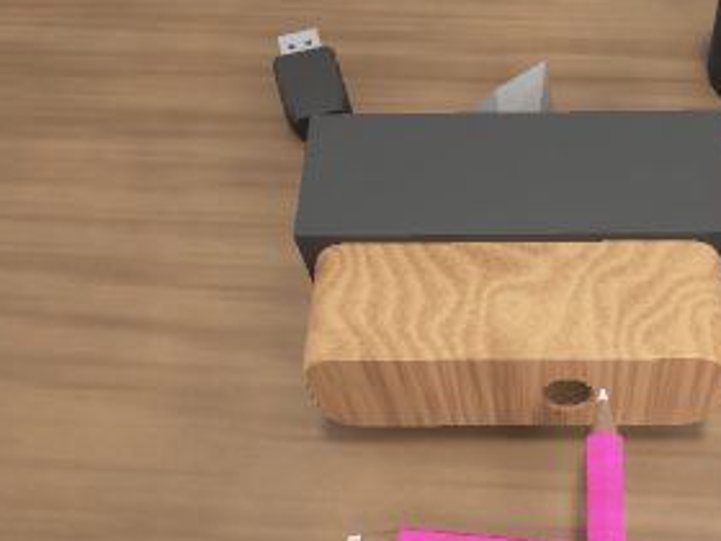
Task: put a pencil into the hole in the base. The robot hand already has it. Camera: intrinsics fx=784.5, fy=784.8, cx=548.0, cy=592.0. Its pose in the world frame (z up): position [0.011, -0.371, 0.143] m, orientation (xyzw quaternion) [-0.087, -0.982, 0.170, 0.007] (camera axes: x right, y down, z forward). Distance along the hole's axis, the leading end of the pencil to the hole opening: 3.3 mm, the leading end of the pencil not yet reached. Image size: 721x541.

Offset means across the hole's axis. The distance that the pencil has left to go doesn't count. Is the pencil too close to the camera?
Yes.

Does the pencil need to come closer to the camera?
No.

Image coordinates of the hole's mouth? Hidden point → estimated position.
x=567, y=395

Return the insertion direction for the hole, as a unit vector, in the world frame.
[-0.18, -0.98, 0.00]

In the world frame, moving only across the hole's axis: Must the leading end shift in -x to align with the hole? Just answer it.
no

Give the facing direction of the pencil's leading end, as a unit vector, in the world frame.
[-0.18, -0.98, 0.00]

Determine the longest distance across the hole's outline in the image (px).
47

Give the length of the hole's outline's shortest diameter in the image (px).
27

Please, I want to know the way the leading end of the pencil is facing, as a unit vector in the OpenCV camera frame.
[0.01, -0.94, 0.34]

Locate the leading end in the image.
x=602, y=389

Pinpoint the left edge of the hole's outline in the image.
x=543, y=396

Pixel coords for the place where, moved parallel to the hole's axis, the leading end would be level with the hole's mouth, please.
x=602, y=376

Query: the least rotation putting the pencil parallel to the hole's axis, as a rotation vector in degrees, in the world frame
[0, 0, 0]

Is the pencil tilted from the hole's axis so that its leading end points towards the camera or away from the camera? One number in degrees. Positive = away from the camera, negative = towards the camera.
0

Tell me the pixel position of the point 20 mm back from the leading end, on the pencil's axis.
x=604, y=473

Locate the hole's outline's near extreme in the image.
x=566, y=381

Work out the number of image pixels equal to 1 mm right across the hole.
4.5

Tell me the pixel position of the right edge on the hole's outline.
x=591, y=395

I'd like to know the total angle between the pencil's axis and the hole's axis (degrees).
0
